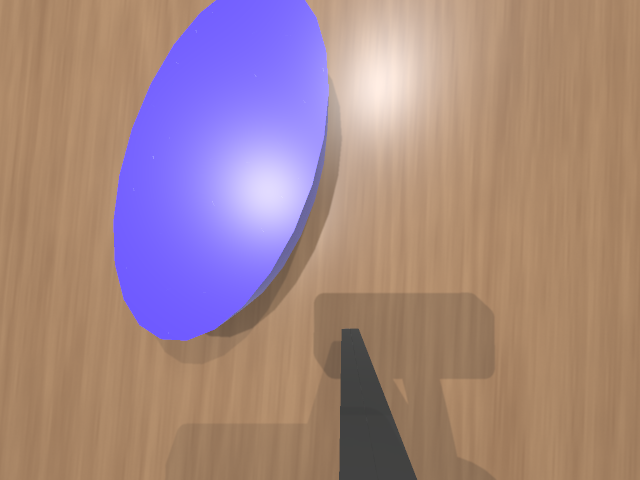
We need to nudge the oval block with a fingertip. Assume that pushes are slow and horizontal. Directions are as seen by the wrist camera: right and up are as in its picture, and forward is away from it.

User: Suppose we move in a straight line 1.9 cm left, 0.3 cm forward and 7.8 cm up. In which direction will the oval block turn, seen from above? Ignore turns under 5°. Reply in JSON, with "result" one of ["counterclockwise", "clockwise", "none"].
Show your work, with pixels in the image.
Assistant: The push goes from [349, 337] to [306, 159].
In the image, it goes mostly up.
The center of mass is at [234, 168].
The push's line passes right of the center of mass.
Pushing up, right of the center of mass, turns it counterclockwise.
Answer: {"result": "counterclockwise"}
